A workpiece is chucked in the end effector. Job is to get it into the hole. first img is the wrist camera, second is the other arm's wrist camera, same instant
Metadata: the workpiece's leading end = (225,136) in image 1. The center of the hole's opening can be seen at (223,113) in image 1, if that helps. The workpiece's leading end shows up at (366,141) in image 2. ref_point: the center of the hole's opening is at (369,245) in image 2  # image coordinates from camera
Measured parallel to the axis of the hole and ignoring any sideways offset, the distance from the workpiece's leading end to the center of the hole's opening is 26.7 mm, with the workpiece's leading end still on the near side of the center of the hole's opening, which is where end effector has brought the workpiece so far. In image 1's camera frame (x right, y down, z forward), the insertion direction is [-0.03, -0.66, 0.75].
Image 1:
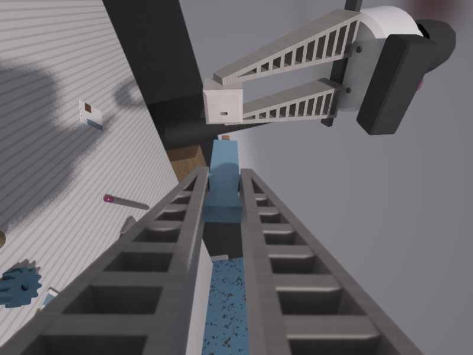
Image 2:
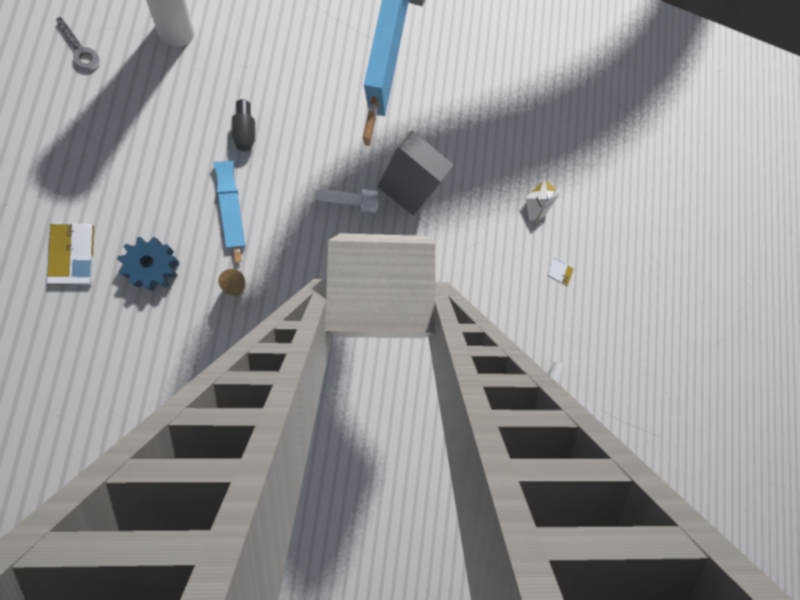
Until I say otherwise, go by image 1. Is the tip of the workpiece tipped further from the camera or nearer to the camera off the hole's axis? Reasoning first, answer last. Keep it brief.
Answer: Tip at (225,136)
50 mm back along its center line: (224,179)
If it were straight, that would be at (224,194)
The difference has a component of 14.4 px nearer to the camera
At about 1.67 px/mm, that's 14.4 / 1.67 = 8.6 mm
Its rear end leans asin(8.6 / 50) = 10° that way, so its tip points further from the camera
=> further
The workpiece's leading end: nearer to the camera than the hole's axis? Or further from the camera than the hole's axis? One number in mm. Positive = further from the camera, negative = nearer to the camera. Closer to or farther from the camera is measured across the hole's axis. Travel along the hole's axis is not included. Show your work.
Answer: Image 1: tip at (225,136), hole at (223,113)
Image 2: tip at (366,141), hole at (369,245)
Let g be the gap along the axis, d the offset away from image 1's camera, and s the offset to the right in image 1
s ≈ 1.7 mm
In image 1 it looks 13.0 mm out along the axis: 0.45 g + 0.89 d - 0.01 s = 13.0
In image 2 it looks 26.2 mm out along the axis: 0.97 g - 0.03 d + 0.25 s = 26.2
Solving: g = 26.6 mm, d = 1.2 mm
=> +1.2
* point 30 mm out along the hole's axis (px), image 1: (222,137)
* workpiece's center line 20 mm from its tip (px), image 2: (381,70)
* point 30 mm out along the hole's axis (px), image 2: (371,133)
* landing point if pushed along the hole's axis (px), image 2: (363,243)
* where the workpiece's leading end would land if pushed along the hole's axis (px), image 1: (226,115)
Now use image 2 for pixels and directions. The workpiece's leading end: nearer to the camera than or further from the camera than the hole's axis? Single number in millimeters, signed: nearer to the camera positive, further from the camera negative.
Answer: +1.6
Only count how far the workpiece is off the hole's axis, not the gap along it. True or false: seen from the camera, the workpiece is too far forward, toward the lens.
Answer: True
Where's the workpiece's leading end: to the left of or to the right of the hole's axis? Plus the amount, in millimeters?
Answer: 1.3 mm left
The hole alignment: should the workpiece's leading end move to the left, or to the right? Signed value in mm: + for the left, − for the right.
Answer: -1.3
